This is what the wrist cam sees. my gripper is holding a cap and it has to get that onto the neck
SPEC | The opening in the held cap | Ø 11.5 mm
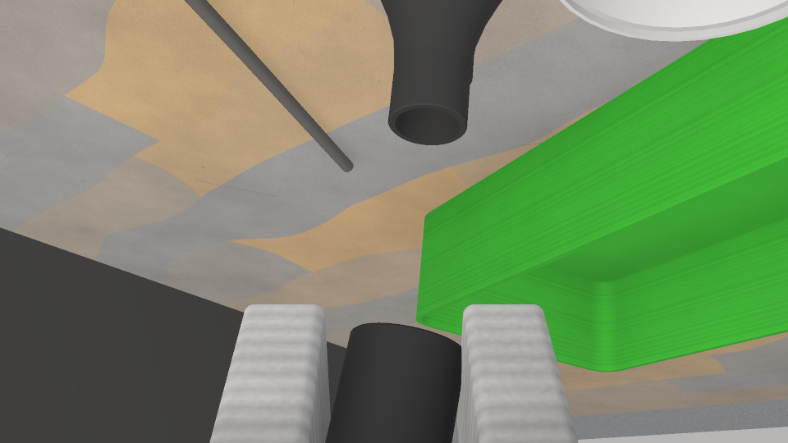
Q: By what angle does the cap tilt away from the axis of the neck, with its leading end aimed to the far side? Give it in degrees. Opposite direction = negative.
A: -0.1
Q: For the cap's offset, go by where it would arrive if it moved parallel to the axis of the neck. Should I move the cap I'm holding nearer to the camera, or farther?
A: I should move it nearer.
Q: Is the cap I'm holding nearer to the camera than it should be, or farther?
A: It's farther than it should be.
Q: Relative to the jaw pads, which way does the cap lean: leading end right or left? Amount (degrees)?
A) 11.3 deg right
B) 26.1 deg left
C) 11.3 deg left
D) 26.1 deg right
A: A
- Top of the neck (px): (427, 125)
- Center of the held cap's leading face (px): (408, 342)
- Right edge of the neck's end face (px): (466, 129)
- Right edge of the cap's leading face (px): (466, 353)
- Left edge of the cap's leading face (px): (351, 331)
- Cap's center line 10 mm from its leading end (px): (392, 421)
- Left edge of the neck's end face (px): (387, 122)
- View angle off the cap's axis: 74.1 deg
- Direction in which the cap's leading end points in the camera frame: [0.20, -0.89, 0.41]
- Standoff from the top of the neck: 30 mm
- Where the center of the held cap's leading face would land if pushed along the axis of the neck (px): (426, 139)
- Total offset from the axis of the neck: 4 mm
